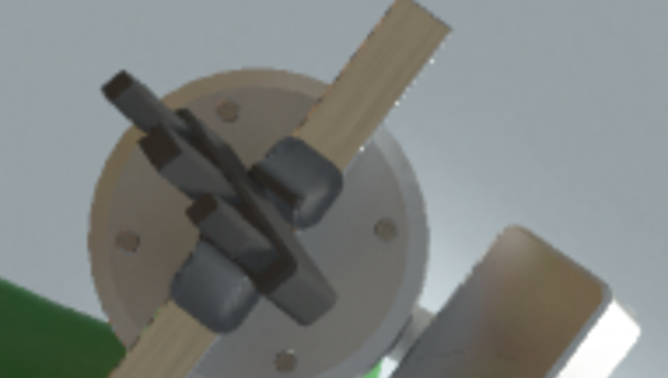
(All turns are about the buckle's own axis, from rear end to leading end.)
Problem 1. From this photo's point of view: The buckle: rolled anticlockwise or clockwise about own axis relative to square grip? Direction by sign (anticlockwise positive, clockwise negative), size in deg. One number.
-16

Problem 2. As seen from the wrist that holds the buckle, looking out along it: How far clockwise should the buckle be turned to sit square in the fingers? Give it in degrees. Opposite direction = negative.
16
